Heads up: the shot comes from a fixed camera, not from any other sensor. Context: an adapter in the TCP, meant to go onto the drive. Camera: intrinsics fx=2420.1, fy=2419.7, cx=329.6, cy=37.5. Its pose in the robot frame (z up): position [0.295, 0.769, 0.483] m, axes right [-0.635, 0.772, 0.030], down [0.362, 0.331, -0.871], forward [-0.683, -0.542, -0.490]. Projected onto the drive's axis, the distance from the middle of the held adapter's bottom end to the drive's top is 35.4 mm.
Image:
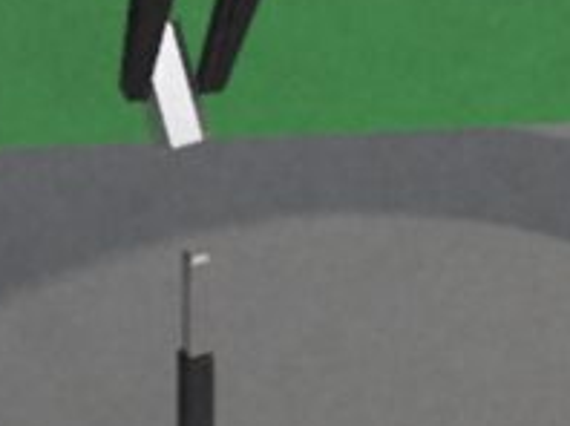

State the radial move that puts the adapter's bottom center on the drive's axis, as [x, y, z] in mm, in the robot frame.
[-3.7, 1.3, 0.0]

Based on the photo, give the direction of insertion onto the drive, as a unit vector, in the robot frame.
[0.00, 0.00, -1.00]

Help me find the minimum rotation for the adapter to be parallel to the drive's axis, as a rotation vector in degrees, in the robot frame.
[-28, 7, 0]

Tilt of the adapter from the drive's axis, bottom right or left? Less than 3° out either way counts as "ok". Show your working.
Bottom at (183, 142)
20 mm back along its center line: (162, 67)
If it were straight, that would be at (183, 74)
The difference has a component of 21.1 px left
At about 3.94 px/mm, that's 21.1 / 3.94 = 5.4 mm
Its upper end leans asin(5.4 / 20) = 16° that way, so its bottom points right
Answer: Right

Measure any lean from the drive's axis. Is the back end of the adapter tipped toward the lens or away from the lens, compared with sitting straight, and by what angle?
Away from the lens, 24°

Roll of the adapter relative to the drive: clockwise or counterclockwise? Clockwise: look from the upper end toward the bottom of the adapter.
Counterclockwise

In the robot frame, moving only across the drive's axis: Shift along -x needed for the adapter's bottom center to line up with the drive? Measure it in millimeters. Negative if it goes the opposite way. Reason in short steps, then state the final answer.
Move right ≈ 3.5 mm, along [-0.67, 0.74, 0.00]
Move farther from the camera ≈ 1.9 mm, along [-0.74, -0.67, 0.00]
x: 3.5 × -0.67 + 1.9 × -0.74 = -3.8 mm
Answer: +3.8

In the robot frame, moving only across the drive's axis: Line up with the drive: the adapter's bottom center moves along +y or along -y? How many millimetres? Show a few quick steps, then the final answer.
Move right ≈ 3.5 mm, along [-0.67, 0.74, 0.00]
Move farther from the camera ≈ 1.9 mm, along [-0.74, -0.67, 0.00]
y: 3.5 × 0.74 + 1.9 × -0.67 = 1.3 mm
Answer: +y, 1.3 mm
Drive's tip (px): (196, 252)
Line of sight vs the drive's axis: 56°
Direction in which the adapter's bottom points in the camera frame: [0.26, 0.96, 0.10]
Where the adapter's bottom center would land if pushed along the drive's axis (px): (183, 256)
